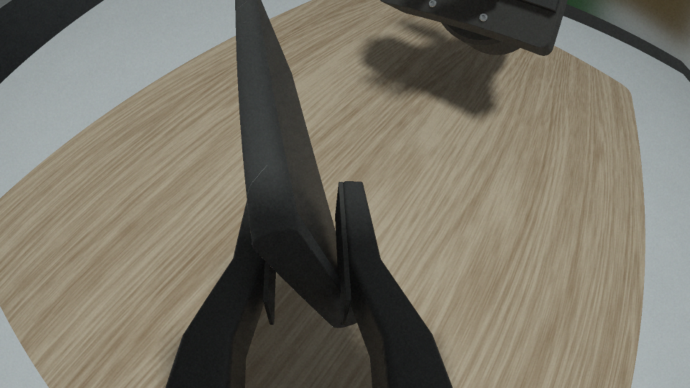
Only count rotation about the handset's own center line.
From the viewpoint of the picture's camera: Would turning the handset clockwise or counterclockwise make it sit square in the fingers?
clockwise

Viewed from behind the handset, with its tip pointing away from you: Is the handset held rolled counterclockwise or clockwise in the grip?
counterclockwise

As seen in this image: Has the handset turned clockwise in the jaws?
no

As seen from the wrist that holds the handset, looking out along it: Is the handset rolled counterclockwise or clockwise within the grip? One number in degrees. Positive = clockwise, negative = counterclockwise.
-18.5
